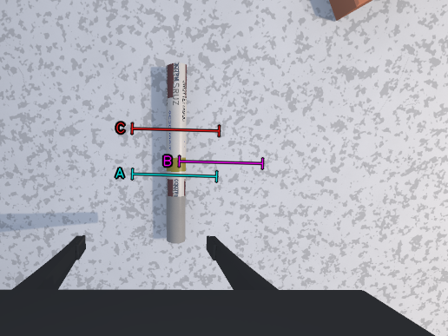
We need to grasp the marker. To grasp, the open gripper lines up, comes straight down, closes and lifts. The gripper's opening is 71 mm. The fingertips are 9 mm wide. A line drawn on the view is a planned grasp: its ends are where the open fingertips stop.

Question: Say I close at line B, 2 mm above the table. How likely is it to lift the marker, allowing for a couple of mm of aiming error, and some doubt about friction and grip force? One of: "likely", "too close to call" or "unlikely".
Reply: unlikely
